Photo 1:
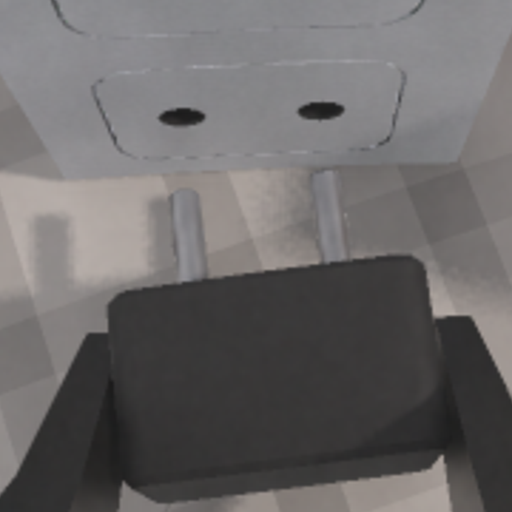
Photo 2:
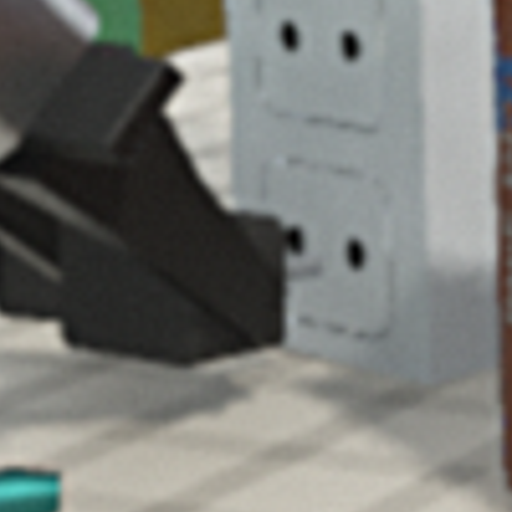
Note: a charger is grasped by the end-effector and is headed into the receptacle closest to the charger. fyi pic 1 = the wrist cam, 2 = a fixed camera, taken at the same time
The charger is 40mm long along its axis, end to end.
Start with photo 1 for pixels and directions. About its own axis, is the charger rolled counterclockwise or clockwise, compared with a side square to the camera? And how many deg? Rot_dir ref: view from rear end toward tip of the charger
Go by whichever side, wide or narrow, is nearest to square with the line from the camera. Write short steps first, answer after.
Across its tip, its midline runs from (168, 195) to (338, 172)
Square to the camera, that would run from (167, 195) to (338, 173)
So it's rolled about 1° counterclockwise
=> 1 degree counterclockwise

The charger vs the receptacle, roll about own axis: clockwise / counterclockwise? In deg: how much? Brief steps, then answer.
Across its tip, its midline runs from (168, 195) to (338, 172)
Matched to the receptacle, that would run from (167, 194) to (338, 173)
So it's rolled about 2° counterclockwise
=> 2 degrees counterclockwise

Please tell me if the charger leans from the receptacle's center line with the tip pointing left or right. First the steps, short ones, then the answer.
Tip at (253, 183)
30 mm back along its center line: (281, 401)
If it were straight, that would be at (261, 404)
The difference has a component of 19.7 px right
At about 7.8 px/mm, that's 19.7 / 7.8 = 2.5 mm
Its rear end leans asin(2.5 / 30) = 5° that way, so its tip points left
=> left

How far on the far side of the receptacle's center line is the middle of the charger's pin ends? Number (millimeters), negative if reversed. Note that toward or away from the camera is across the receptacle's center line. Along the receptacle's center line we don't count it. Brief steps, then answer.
Photo 1: tip at (253, 183), receptacle at (251, 113)
Photo 2: tip at (284, 259), receptacle at (325, 247)
Let g be the gap along the axis, d the offset away from photo 1's camera, and s the offset to the right in photo 1
s ≈ -0.1 mm
In photo 1 it looks 9.4 mm out along the axis: 0.92 g + 0.39 d = 9.4
In photo 2 it looks 0.4 mm across the axis (down is positive): 0.95 d + 0.3 s = 0.4
Solving: g = 10.0 mm, d = 0.5 mm
=> 0.5

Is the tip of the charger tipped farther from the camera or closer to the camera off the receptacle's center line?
farther

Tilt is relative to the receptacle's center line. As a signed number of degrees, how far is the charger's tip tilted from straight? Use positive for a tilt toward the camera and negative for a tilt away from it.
-3°
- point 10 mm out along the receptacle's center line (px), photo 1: (254, 182)
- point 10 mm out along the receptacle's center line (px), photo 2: (284, 257)
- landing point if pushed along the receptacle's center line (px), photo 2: (324, 249)
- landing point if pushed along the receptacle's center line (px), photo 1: (250, 115)

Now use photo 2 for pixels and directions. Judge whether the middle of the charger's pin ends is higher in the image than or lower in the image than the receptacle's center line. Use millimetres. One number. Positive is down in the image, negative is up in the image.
0.4

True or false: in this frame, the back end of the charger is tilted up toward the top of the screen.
True

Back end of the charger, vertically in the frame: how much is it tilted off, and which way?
2°, up
